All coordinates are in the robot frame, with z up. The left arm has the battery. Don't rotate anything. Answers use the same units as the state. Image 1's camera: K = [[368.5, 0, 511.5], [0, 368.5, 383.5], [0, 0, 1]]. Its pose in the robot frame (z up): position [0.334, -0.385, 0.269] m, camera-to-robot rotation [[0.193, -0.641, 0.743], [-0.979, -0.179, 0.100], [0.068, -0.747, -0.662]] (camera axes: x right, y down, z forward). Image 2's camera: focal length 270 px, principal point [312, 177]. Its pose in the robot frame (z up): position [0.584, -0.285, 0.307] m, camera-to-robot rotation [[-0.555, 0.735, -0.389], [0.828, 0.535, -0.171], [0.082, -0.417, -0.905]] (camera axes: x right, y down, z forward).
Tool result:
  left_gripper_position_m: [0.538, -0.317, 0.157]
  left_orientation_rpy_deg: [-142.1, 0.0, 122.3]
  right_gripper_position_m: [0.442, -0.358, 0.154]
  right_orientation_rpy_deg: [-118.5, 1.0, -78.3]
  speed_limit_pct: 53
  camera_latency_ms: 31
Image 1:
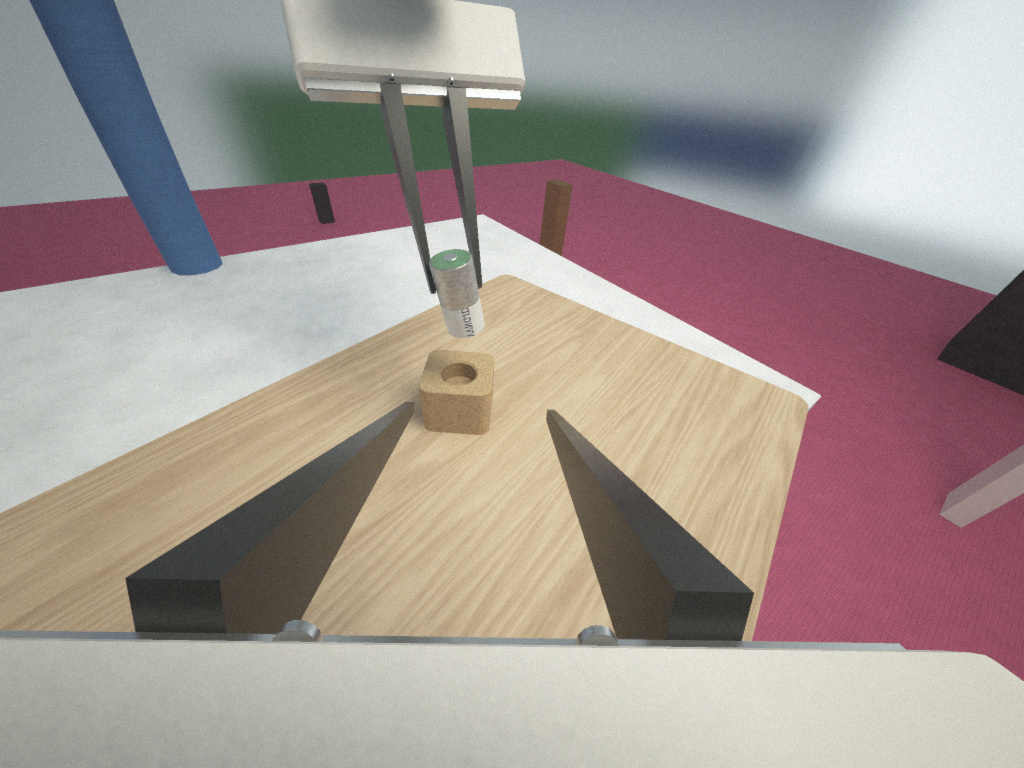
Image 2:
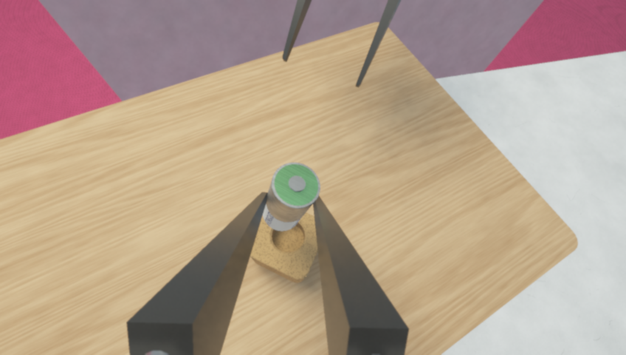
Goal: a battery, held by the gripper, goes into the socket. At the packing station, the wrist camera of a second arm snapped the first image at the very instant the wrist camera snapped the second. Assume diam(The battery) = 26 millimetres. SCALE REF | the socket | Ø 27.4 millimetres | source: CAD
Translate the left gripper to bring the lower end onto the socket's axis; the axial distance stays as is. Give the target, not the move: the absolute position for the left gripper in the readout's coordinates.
[0.540, -0.310, 0.157]
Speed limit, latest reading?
53%
